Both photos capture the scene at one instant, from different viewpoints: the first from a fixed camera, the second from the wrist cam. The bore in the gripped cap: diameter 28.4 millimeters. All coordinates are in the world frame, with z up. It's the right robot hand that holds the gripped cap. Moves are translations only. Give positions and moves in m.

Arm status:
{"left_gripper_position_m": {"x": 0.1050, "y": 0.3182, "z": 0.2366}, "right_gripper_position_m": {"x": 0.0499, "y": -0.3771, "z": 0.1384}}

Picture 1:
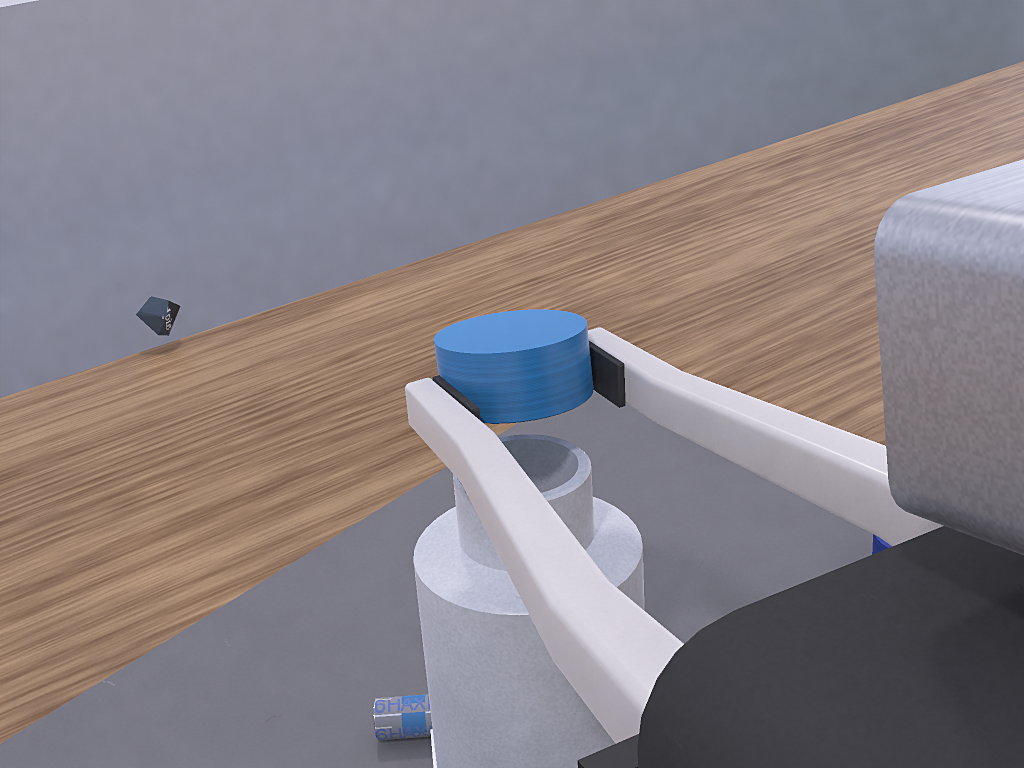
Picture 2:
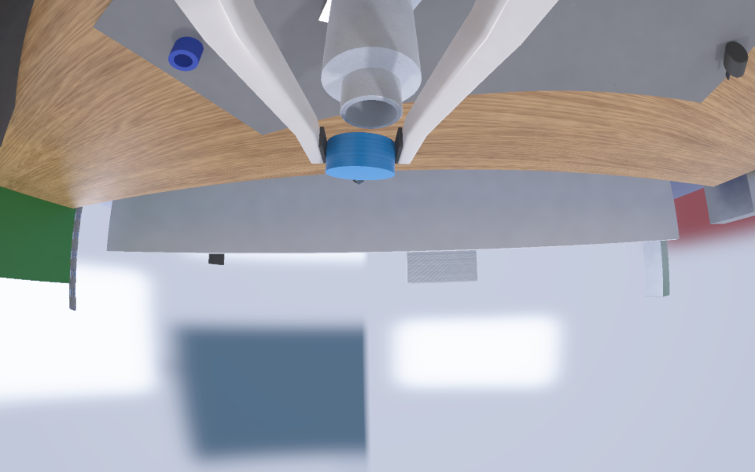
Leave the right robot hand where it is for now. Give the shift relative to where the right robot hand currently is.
{"x": 0.0000, "y": 0.0000, "z": 0.0000}
